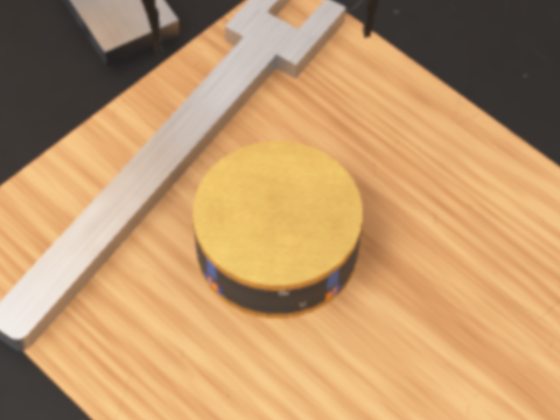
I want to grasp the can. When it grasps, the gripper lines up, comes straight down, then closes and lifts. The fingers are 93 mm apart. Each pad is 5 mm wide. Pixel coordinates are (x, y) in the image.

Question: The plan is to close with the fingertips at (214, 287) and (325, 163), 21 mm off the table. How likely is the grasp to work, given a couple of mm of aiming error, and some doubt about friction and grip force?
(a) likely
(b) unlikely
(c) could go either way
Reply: a
